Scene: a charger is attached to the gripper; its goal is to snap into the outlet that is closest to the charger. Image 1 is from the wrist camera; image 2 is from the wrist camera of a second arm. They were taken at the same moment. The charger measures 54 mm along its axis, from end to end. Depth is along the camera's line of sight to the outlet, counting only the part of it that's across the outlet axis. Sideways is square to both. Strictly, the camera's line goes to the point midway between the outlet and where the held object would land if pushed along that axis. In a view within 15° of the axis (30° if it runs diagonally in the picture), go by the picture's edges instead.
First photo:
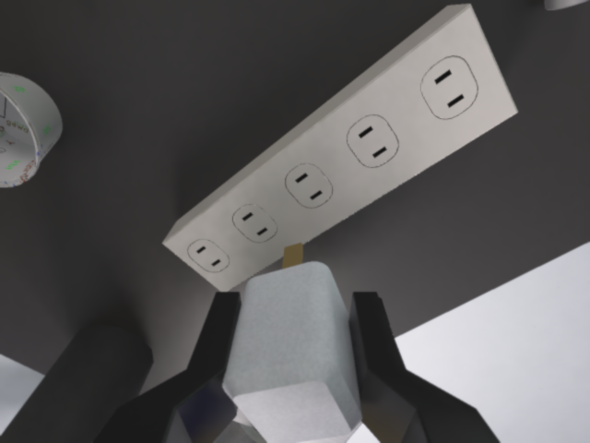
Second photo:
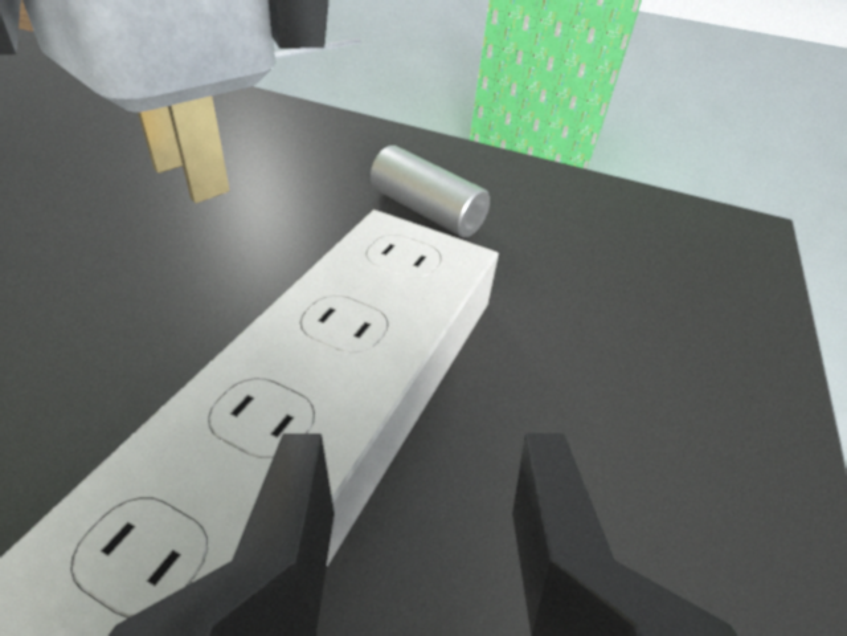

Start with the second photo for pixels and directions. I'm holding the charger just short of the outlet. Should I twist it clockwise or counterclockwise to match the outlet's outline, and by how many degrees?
Counterclockwise, 18 degrees.
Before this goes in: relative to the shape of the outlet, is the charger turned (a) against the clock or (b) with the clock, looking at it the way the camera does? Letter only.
b
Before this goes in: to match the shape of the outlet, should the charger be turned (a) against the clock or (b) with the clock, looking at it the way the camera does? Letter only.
a
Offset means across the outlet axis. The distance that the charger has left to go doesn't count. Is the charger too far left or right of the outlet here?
left
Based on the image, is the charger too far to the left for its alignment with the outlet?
Yes
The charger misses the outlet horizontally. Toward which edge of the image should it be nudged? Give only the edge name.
right
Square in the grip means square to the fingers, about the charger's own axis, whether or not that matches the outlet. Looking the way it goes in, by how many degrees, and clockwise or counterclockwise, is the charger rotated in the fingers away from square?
It's rotated 21° counterclockwise away from square.
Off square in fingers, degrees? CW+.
-21°
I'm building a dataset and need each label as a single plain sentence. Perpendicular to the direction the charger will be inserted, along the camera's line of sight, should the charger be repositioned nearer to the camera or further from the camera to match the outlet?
It should be repositioned nearer to the camera.
